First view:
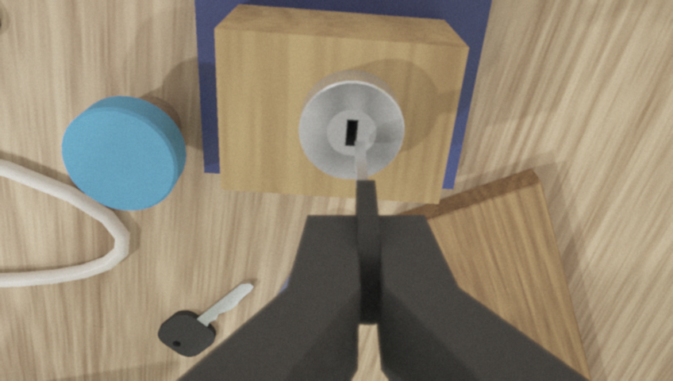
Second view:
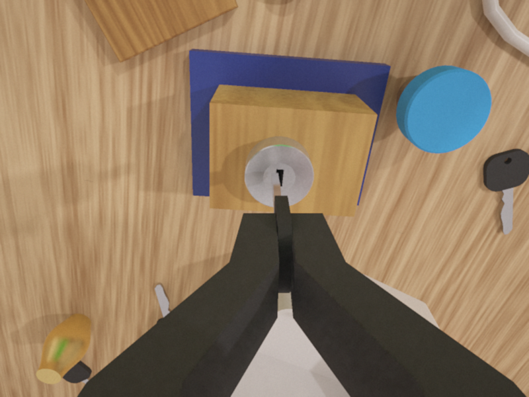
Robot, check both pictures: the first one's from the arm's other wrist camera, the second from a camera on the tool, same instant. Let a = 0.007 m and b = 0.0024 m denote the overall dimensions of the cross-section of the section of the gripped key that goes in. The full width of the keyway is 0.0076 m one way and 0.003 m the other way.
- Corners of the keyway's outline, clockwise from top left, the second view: [276, 169], [284, 169], [282, 186], [274, 186]
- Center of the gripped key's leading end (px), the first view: [359, 148]
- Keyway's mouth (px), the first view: [351, 133]
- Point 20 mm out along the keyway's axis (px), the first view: [353, 166]
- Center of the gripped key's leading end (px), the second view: [274, 175]
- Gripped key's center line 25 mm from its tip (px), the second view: [278, 207]

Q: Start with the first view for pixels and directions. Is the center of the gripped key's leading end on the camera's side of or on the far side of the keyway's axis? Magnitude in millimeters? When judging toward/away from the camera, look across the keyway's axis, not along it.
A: 3.0 mm to the far side

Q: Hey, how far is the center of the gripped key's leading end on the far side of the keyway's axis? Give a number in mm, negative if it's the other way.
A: 3.0
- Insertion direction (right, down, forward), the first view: [0.01, -0.48, 0.88]
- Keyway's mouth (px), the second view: [279, 177]
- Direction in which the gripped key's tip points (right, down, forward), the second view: [-0.02, -0.47, 0.88]
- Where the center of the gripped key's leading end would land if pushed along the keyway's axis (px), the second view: [274, 171]
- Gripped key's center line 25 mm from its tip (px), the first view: [362, 196]
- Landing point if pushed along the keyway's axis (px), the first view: [359, 142]
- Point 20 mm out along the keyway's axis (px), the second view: [281, 202]

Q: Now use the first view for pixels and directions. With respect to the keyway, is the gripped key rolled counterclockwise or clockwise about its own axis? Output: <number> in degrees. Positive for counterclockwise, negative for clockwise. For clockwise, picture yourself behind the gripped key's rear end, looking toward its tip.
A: 4

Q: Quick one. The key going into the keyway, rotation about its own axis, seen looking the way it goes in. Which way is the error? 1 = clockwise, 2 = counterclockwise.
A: 2

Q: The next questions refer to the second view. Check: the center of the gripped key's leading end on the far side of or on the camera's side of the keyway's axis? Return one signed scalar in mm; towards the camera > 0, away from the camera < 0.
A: 3.0

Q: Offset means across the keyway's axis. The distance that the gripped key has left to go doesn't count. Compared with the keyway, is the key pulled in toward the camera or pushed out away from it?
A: Pulled in

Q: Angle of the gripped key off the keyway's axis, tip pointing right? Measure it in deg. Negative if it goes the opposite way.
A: -1
